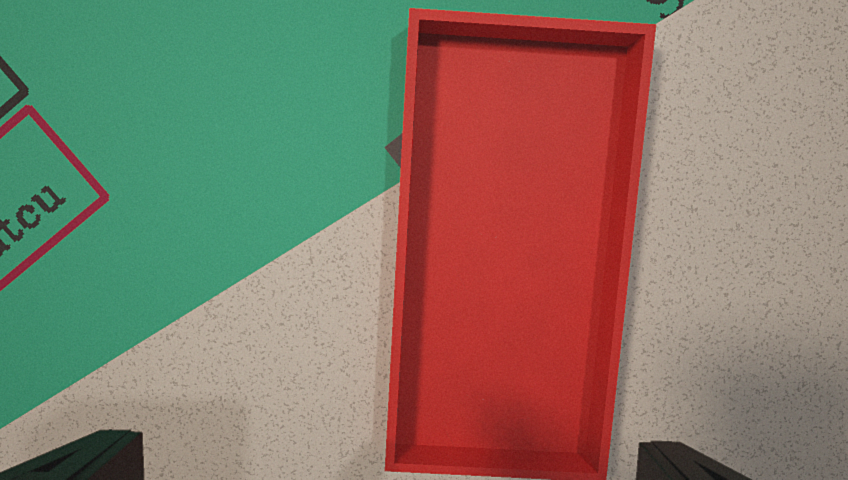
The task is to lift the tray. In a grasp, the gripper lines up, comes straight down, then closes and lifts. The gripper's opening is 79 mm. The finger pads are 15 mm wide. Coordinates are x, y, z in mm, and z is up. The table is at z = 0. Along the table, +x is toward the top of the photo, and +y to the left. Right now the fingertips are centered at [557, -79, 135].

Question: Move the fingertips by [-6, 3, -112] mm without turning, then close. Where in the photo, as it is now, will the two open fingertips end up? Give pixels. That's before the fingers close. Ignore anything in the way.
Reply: [303, 316] and [496, 321]

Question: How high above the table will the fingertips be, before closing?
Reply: 23 mm

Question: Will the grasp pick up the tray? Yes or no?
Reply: No
